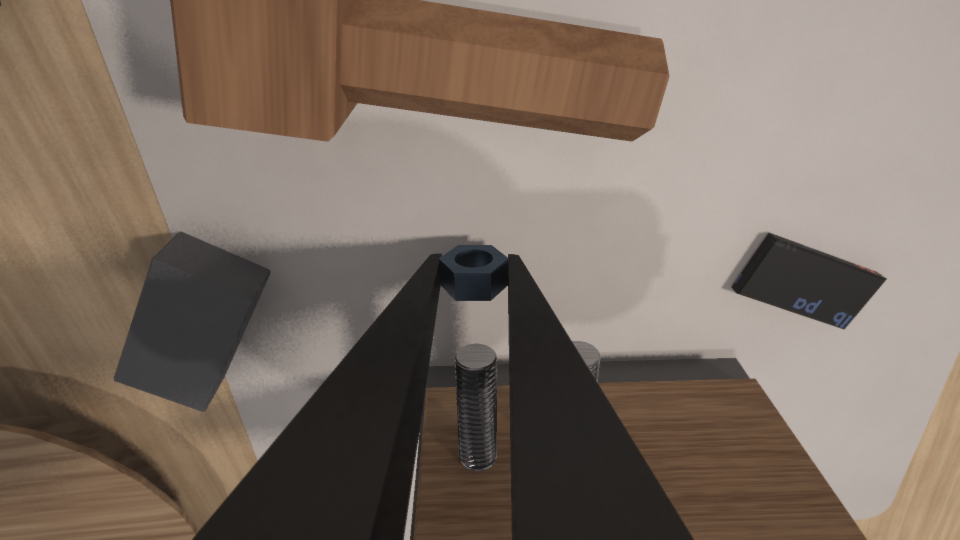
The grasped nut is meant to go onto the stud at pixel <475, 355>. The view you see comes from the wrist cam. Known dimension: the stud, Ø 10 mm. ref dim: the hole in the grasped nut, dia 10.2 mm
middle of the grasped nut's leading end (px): (474, 286)
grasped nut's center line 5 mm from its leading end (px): (474, 269)
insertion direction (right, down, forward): [0.01, 0.87, 0.49]
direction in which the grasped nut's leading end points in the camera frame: [0.02, 0.88, 0.48]
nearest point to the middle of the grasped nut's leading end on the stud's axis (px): (475, 348)
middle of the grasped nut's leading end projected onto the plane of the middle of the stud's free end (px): (474, 292)

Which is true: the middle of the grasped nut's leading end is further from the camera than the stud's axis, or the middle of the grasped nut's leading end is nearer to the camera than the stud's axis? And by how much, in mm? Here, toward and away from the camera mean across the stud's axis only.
27.5 mm further

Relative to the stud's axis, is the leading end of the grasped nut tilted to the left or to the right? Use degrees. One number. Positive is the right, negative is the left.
0

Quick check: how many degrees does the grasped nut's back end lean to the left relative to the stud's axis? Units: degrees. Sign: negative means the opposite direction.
0
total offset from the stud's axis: 27.5 mm
